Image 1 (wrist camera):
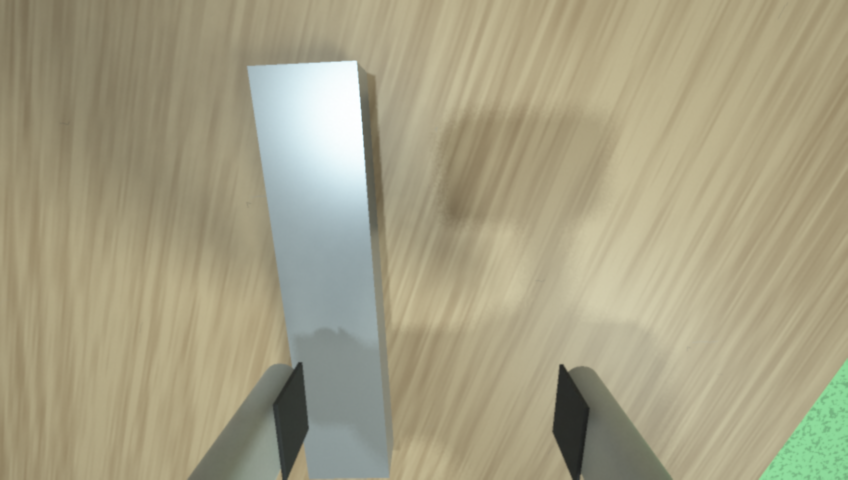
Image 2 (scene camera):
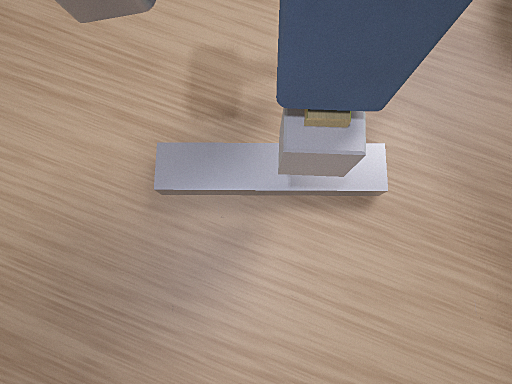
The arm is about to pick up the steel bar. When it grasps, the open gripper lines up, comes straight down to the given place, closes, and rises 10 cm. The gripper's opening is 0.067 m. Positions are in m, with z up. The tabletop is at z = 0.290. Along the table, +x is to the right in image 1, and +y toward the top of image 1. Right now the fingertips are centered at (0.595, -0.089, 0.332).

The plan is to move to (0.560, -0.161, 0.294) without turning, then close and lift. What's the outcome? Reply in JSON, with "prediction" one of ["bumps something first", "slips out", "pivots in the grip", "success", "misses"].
{"prediction": "misses"}

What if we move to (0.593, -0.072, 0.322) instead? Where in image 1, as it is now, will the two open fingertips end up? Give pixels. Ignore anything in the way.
(307, 323) and (542, 325)
